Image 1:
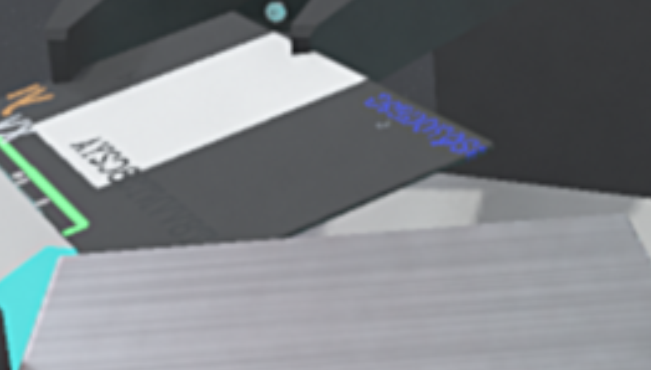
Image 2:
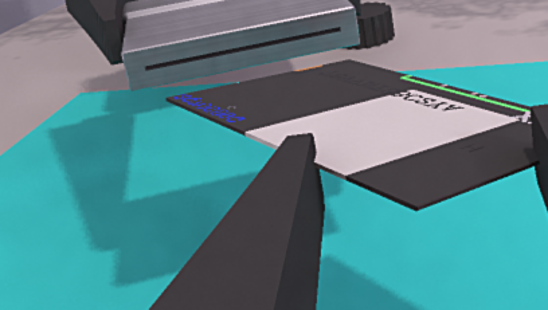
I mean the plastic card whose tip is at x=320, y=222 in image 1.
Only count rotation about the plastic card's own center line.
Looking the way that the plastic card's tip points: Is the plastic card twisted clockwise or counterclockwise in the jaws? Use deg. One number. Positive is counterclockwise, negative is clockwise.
-8
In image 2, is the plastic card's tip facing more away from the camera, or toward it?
away
